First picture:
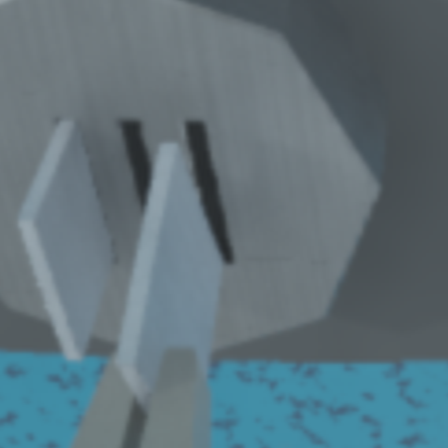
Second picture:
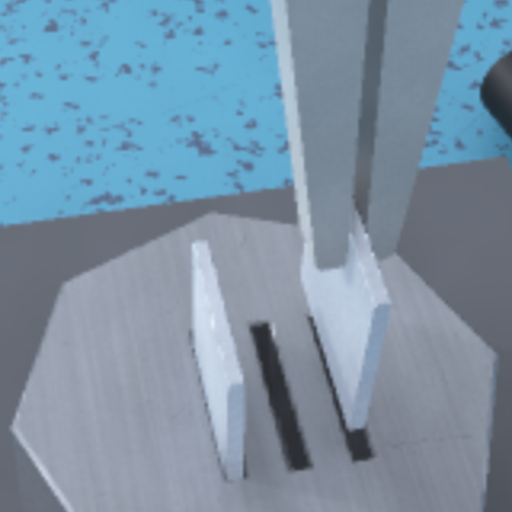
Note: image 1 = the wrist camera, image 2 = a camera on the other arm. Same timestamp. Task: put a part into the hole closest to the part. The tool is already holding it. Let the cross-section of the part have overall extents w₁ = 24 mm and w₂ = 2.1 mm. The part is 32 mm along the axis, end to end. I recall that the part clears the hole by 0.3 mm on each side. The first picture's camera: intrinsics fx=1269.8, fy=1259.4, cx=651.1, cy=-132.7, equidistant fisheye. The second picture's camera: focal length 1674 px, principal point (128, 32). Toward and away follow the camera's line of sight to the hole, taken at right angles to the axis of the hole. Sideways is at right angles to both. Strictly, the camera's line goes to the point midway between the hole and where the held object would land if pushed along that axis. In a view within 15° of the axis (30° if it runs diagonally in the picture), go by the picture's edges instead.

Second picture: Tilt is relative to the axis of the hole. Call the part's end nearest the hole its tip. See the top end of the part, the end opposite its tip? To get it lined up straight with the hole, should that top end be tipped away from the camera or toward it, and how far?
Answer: Away from the camera, 9 degrees.

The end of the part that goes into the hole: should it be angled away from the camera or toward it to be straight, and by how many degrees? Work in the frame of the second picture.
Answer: Toward the camera, 9°

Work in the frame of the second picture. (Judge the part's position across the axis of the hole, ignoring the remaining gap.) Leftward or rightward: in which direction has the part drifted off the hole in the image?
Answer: Leftward

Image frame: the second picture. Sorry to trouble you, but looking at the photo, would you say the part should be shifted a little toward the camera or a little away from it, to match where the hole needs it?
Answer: toward
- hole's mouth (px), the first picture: (208, 197)
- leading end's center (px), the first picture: (193, 205)
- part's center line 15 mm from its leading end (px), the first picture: (176, 300)
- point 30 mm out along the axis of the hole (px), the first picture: (167, 365)
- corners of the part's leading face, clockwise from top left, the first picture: (161, 142), (177, 141), (223, 261), (208, 262)
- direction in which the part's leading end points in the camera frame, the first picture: [-0.11, -0.58, 0.81]
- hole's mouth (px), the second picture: (339, 383)
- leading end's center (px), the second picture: (330, 350)
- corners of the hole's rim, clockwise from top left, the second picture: (308, 315), (327, 312), (373, 456), (353, 459)
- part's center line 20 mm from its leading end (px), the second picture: (344, 272)
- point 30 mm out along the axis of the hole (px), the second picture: (351, 234)
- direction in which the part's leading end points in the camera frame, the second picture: [0.01, 0.64, 0.77]
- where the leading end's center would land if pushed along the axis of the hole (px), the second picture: (329, 370)
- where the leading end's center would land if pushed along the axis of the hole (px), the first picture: (199, 183)

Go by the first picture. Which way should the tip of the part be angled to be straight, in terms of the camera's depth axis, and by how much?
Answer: Away from the camera, 9°
